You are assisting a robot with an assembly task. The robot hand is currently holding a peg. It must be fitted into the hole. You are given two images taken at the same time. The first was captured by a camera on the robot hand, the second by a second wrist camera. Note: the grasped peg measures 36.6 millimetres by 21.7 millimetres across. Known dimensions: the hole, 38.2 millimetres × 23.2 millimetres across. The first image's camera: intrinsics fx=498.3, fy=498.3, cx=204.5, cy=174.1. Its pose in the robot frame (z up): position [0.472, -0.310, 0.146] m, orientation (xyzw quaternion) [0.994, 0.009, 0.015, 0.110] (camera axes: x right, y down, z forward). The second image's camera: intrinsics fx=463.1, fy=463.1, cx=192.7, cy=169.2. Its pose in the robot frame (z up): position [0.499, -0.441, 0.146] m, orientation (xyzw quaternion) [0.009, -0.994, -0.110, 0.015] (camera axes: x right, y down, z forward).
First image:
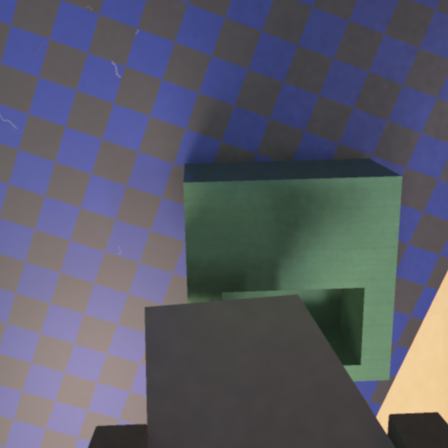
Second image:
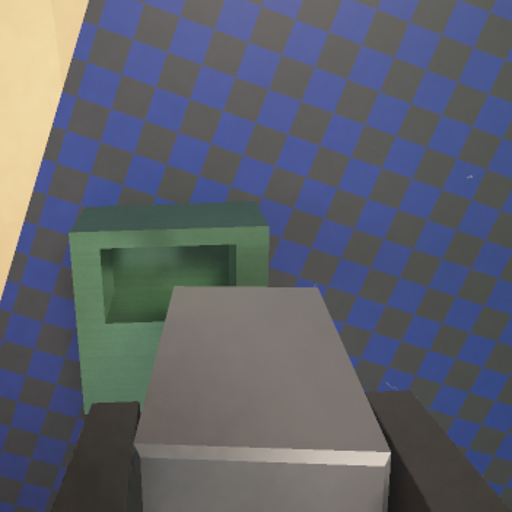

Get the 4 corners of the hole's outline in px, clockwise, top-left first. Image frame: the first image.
[222, 292], [364, 287], [360, 365], [223, 370]

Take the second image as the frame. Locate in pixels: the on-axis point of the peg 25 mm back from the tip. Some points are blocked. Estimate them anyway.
[249, 383]

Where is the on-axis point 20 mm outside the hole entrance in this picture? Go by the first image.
[310, 374]

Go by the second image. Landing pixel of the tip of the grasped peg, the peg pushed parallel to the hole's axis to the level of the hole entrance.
[239, 300]

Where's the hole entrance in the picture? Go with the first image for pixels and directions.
[293, 329]

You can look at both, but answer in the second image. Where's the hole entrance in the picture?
[169, 284]

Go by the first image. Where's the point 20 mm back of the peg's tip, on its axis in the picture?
[237, 393]

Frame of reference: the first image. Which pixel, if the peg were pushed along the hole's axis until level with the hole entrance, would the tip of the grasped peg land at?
[219, 313]

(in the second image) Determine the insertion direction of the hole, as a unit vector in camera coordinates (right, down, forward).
[-0.03, -0.22, 0.98]

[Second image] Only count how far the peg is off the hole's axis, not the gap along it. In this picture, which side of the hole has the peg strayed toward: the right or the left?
It has strayed toward the right.

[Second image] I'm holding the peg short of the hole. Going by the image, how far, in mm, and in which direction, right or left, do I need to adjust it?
19.4 mm, left

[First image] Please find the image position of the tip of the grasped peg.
[222, 338]

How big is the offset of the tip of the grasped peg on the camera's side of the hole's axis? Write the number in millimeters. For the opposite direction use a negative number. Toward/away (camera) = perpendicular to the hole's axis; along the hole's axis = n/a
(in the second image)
-7.2

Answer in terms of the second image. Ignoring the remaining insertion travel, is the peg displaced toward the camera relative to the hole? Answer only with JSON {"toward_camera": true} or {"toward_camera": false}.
{"toward_camera": false}

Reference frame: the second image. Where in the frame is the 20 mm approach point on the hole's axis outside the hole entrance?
[167, 322]

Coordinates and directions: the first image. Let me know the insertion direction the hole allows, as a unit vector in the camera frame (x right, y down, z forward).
[-0.03, -0.22, 0.98]

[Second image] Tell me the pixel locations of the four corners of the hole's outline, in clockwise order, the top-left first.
[99, 248], [236, 244], [236, 318], [105, 323]

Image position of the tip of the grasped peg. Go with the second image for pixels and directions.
[245, 323]

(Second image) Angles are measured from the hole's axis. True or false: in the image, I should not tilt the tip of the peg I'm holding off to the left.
False

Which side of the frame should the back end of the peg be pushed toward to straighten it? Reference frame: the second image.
Right

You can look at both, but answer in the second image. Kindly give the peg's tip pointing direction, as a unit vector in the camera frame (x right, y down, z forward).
[0.07, -0.18, 0.98]

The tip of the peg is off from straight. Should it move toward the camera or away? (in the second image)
toward

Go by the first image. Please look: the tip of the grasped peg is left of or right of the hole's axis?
Left

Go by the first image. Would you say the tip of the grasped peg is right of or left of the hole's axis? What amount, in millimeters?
18.1 mm left
